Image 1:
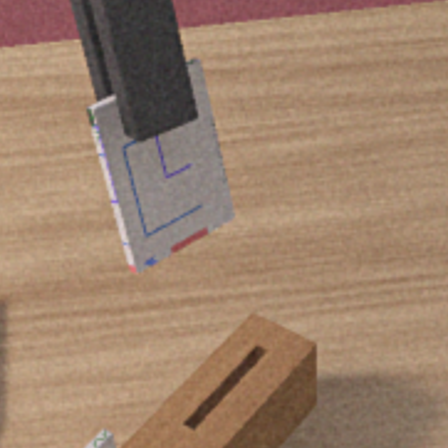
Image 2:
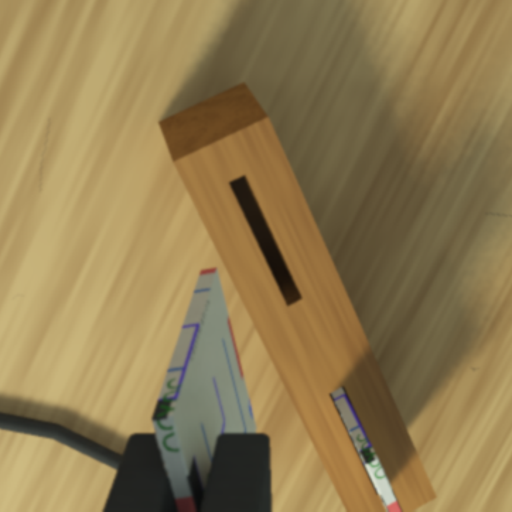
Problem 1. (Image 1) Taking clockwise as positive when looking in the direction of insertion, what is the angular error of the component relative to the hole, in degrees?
11°
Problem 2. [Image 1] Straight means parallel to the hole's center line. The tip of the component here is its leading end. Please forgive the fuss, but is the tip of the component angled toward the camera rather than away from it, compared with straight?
Yes
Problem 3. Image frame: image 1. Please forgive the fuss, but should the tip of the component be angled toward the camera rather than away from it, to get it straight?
No
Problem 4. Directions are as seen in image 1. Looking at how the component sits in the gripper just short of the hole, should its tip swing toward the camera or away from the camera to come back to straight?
Its tip should swing 16° away from the camera.
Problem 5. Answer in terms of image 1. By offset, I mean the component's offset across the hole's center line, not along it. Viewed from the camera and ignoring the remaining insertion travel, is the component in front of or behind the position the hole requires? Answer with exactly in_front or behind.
behind
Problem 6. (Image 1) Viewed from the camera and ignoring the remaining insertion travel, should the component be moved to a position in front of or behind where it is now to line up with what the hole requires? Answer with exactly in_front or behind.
in_front
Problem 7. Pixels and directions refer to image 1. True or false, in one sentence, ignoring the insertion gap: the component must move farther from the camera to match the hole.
False, it must not move farther from the camera.
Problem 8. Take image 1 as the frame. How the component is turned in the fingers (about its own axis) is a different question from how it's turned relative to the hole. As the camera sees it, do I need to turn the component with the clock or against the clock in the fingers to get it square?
with
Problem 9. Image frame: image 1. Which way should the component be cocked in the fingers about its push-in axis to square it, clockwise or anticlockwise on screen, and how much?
clockwise, 10°
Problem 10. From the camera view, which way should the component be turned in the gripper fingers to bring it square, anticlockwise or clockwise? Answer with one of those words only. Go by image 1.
clockwise
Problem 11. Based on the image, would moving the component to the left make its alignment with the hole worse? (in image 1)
Yes
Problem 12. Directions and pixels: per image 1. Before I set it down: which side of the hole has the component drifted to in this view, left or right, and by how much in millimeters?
Left, 5.5 millimeters
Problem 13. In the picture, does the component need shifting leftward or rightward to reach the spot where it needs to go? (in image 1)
It needs shifting rightward.
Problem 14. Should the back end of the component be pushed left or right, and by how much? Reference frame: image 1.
Right, 7°
